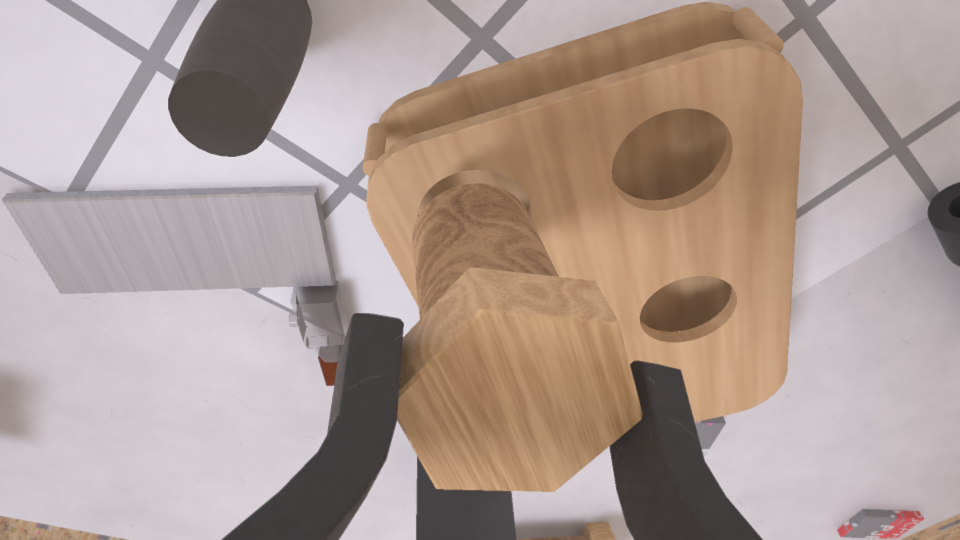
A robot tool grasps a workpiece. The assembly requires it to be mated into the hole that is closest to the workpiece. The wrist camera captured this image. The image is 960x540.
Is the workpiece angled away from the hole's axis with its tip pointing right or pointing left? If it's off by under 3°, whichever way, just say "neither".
left
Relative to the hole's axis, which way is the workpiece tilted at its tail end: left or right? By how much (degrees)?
right, 5°
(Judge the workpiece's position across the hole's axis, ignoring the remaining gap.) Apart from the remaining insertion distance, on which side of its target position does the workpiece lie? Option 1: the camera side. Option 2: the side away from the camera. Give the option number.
1
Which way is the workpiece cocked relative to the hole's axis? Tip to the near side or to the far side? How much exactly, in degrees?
far side, 12°
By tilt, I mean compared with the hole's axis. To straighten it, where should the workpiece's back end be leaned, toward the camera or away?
It should be leaned away from the camera.
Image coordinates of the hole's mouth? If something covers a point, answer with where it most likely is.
(474, 218)
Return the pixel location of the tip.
(472, 236)
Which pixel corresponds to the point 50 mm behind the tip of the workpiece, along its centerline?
(510, 373)
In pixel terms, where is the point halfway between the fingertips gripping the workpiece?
(512, 357)
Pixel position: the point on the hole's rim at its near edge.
(470, 170)
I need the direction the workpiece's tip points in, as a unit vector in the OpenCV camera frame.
[-0.14, -0.51, 0.85]
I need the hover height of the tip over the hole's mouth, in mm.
12 mm
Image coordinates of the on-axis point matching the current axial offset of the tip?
(477, 248)
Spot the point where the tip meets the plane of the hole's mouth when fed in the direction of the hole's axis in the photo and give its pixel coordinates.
(469, 206)
